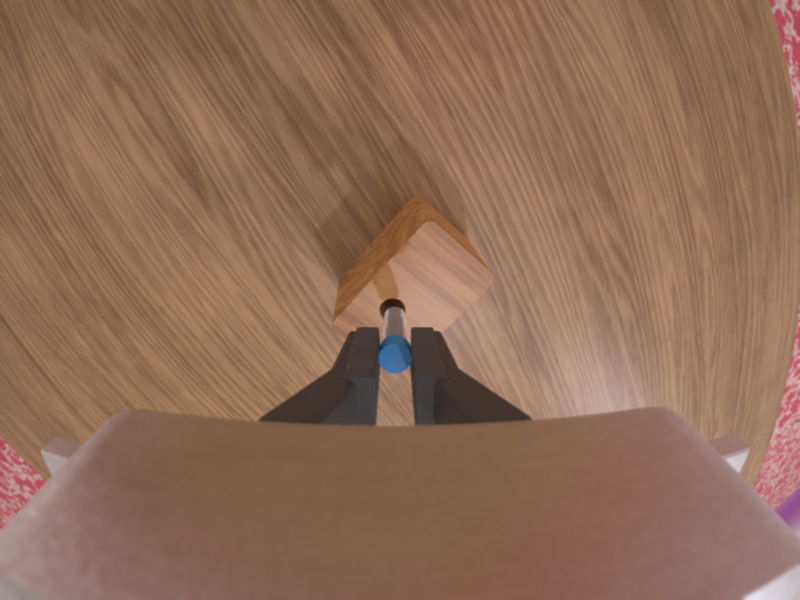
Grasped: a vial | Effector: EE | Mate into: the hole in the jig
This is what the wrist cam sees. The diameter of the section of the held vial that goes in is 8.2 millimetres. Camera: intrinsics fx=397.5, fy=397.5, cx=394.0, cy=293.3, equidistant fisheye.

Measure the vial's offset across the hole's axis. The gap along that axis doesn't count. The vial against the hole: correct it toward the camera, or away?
away

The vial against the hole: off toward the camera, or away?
toward the camera

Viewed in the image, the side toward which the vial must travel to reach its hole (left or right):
Left

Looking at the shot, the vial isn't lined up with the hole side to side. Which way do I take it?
Left

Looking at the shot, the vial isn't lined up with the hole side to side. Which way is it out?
Right

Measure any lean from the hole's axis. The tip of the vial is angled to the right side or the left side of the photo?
It is angled to the right side.

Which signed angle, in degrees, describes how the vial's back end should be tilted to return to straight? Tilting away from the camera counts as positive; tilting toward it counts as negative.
+11°

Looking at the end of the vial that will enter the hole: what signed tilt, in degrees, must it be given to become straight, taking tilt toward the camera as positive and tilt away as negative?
11°

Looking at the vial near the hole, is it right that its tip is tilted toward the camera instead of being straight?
No
